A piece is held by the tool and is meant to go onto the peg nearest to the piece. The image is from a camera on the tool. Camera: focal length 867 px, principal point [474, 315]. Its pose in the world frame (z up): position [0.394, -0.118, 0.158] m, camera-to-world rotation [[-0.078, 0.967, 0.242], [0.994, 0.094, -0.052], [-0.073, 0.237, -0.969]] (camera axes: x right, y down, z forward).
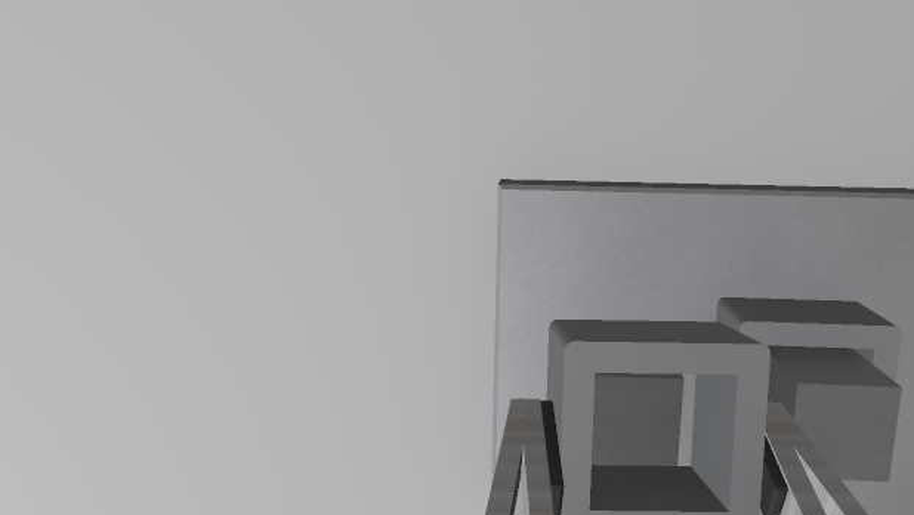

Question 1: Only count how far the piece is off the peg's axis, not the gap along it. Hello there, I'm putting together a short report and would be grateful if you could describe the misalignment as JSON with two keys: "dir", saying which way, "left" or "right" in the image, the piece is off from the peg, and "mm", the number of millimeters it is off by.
{"dir": "right", "mm": 1}
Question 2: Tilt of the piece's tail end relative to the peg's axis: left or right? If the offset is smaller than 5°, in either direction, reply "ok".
right
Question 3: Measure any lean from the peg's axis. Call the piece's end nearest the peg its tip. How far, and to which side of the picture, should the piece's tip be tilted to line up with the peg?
7° to the right
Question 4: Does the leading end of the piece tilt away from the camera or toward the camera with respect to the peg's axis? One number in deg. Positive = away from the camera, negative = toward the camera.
4
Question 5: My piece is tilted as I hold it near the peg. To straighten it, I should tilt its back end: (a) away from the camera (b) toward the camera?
a
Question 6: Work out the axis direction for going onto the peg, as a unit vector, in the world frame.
[0.00, 0.00, -1.00]
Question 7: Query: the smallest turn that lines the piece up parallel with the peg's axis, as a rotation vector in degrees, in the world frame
[5, 6, 0]
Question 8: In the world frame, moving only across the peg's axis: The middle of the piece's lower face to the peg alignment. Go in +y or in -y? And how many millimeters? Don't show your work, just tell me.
0 mm
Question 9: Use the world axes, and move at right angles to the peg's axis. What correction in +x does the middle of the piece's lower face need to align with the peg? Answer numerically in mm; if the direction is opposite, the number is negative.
3
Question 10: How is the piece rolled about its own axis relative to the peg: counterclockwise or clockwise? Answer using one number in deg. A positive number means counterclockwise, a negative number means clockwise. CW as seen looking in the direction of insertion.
0
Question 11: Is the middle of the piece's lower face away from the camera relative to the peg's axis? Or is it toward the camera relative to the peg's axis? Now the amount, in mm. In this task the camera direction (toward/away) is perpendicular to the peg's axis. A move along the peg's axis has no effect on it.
toward, 3 mm
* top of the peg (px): [630, 424]
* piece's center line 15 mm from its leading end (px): [658, 438]
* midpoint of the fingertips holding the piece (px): [643, 416]
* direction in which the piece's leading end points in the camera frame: [-0.02, -0.14, 0.99]
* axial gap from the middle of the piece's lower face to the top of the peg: 2 mm
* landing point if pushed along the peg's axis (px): [631, 401]
